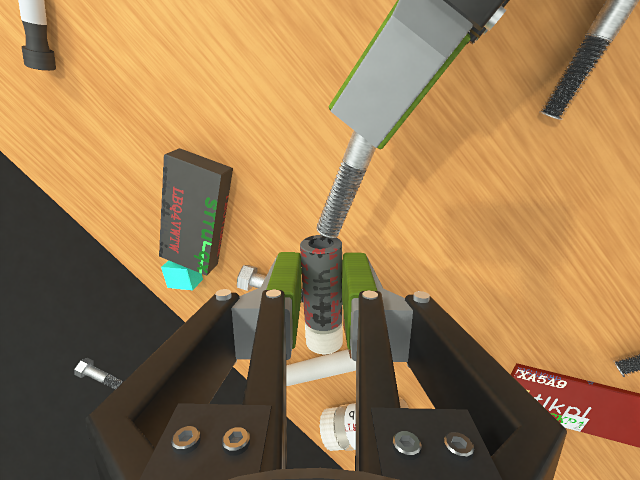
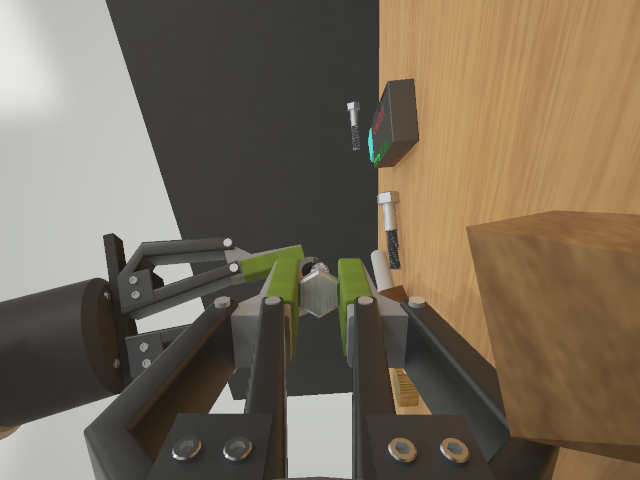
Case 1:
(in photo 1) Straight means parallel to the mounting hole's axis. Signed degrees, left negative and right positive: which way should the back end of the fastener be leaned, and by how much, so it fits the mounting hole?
-21°

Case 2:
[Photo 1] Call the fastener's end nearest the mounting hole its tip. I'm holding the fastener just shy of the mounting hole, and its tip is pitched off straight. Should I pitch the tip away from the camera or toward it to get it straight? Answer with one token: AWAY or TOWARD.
TOWARD

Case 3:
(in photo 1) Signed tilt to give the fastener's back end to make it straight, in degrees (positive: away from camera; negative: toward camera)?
+8°

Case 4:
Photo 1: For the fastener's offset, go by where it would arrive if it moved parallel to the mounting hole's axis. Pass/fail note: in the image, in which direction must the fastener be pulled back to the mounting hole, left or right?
Left

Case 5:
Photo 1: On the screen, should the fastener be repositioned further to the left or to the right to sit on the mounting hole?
It should be repositioned further to the left.

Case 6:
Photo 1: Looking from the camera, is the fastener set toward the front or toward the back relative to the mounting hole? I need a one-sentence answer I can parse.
It is set toward the back.

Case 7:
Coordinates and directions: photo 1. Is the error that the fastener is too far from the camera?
Yes

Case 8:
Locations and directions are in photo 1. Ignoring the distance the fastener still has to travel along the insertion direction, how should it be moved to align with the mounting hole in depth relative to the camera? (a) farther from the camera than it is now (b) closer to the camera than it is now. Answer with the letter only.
b
